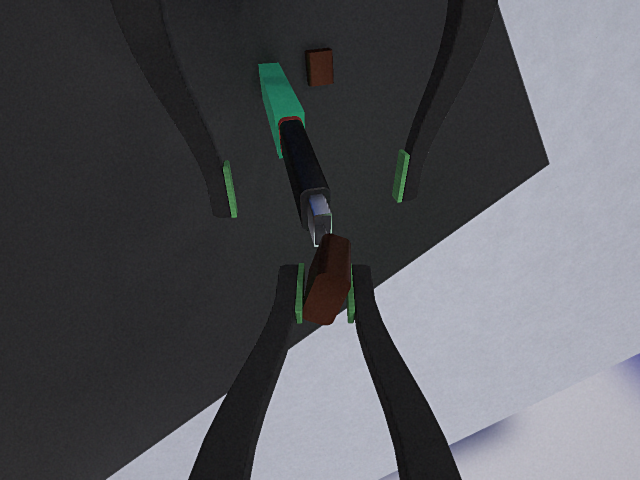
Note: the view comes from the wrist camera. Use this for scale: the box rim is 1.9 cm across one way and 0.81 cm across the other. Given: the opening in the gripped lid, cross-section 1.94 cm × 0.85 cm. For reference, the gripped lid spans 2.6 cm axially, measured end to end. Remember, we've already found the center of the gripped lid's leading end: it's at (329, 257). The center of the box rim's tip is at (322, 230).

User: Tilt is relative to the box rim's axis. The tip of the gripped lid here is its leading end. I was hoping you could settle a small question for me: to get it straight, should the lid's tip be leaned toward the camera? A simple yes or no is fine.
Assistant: Yes

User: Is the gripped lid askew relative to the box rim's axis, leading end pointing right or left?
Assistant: right

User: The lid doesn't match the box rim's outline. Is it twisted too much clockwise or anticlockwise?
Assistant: clockwise

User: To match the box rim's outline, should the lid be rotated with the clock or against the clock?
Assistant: against

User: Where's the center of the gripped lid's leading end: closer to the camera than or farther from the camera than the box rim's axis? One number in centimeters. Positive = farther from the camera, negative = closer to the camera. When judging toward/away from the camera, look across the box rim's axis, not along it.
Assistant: 0.43

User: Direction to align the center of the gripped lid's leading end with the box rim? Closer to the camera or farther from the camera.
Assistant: closer

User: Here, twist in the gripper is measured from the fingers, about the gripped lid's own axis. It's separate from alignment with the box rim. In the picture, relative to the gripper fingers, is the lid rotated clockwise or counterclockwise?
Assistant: It's rotated clockwise.

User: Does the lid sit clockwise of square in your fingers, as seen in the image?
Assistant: Yes

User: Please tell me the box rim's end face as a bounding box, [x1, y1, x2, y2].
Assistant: [313, 212, 332, 247]

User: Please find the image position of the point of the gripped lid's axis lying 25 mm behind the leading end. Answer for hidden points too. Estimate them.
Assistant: (325, 298)

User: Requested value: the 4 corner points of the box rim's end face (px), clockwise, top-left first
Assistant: (313, 215), (332, 212), (331, 244), (314, 247)

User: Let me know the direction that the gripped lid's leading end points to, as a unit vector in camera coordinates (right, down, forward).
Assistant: [0.07, -0.53, 0.84]

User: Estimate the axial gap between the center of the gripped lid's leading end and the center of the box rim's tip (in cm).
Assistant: 1.22 cm

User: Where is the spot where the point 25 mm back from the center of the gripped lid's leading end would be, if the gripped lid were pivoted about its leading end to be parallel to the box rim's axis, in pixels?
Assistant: (345, 307)

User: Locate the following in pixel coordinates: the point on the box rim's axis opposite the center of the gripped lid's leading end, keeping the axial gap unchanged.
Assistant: (329, 250)

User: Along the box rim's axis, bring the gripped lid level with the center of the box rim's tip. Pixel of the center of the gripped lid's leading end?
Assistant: (322, 238)
